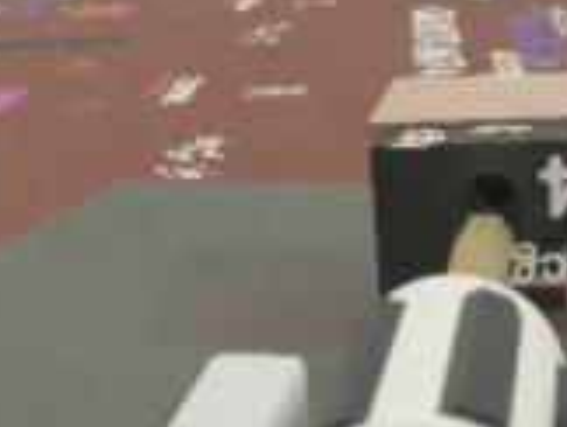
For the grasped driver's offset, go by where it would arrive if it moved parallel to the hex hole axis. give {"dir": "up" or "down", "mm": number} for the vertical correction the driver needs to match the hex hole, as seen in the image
{"dir": "up", "mm": 3.2}
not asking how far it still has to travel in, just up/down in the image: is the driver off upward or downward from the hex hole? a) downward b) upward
a
